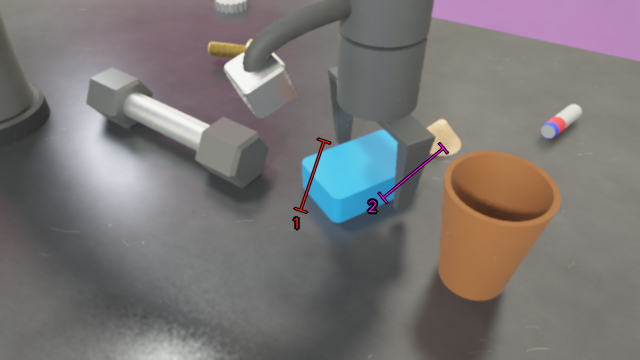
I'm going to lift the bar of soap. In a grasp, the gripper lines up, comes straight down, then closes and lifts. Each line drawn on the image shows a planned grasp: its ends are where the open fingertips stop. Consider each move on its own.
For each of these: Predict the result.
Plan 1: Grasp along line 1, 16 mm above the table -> It slips out as the fingers close.
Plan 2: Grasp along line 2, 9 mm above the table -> A finger hits the bar of soap on the way in.
